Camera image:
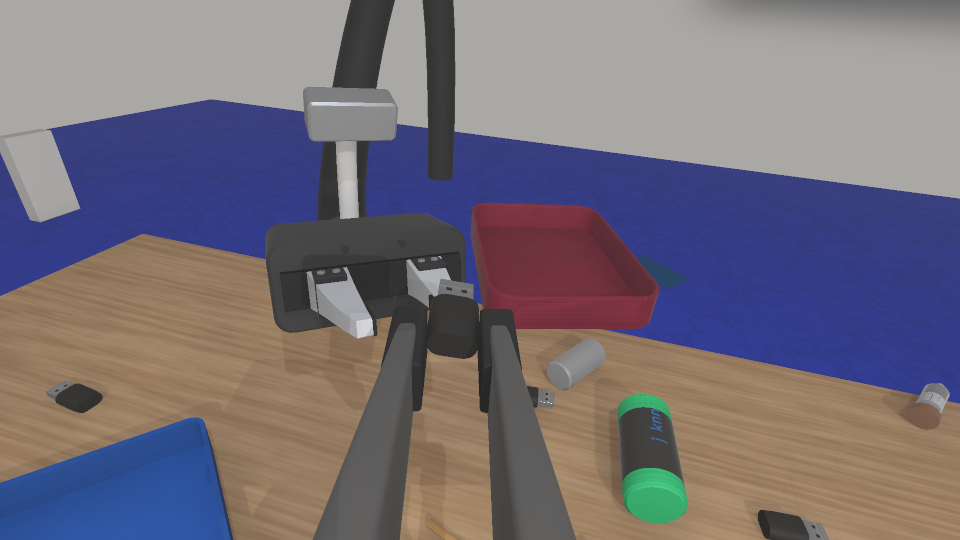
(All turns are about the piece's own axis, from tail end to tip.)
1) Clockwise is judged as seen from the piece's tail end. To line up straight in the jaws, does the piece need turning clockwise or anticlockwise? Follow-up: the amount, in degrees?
9.1° anticlockwise
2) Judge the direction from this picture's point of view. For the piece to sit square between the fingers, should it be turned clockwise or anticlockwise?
anticlockwise
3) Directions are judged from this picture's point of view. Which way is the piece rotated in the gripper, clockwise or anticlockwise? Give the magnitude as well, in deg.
9.1° clockwise
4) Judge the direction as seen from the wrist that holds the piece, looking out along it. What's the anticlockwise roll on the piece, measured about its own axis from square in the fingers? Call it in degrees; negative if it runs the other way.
-9.1
